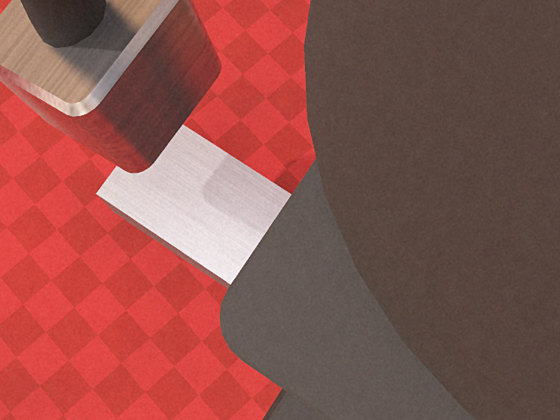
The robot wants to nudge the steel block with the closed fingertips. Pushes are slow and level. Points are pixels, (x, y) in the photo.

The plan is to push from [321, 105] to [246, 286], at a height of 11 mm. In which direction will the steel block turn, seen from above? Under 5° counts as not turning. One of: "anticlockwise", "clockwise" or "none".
clockwise
